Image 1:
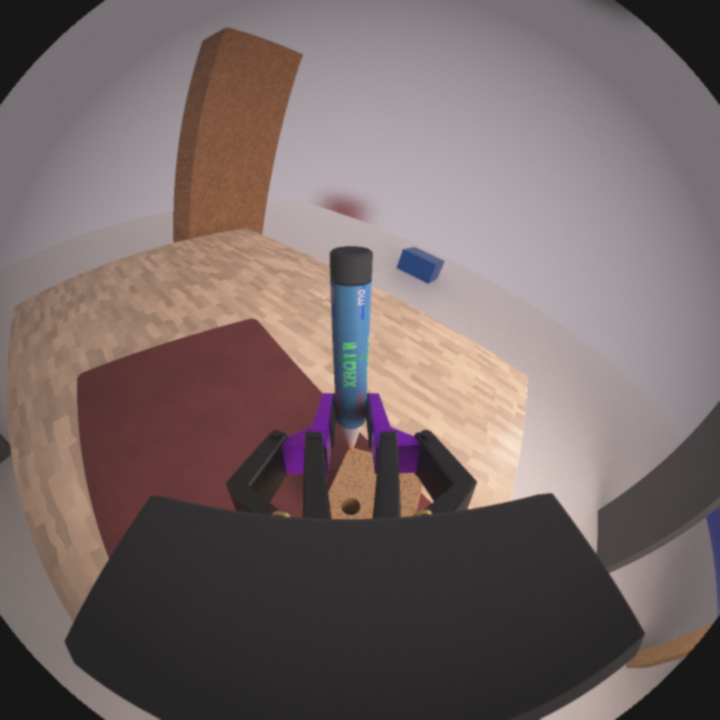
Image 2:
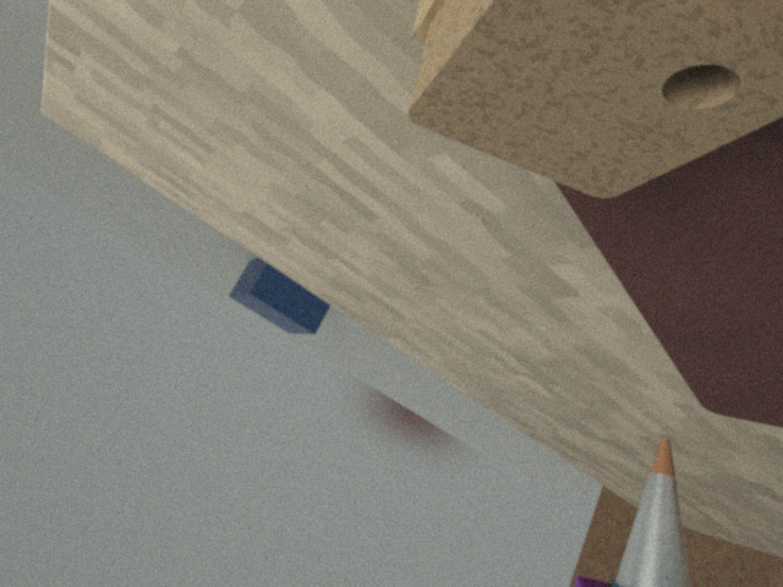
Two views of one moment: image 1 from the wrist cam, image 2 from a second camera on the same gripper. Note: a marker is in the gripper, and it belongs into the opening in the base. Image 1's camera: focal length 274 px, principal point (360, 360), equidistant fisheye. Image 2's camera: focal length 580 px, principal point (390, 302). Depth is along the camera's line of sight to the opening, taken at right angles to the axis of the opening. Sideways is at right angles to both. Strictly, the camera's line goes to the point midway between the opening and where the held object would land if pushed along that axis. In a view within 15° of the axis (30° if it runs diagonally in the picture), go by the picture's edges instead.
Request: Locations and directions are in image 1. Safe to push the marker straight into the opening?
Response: Not yet. Move the marker 0.6 mm right and 0.6 mm to the near side. Then guide it straight in.
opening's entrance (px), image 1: (350, 506)
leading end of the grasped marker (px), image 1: (351, 450)
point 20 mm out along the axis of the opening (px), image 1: (351, 496)
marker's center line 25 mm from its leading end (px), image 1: (351, 424)
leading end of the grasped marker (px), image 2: (665, 438)
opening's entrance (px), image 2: (700, 87)
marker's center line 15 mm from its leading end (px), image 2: (659, 511)
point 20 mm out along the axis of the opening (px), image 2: (692, 159)
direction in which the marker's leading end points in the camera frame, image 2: [0.20, -0.95, 0.24]
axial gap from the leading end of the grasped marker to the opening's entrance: 86.8 mm
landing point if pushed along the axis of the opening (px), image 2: (701, 89)
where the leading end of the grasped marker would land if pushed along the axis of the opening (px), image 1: (350, 505)

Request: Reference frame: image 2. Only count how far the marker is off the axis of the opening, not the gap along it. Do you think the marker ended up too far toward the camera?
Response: No

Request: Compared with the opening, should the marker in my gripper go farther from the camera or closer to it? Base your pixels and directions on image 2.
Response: It should go closer to the camera.
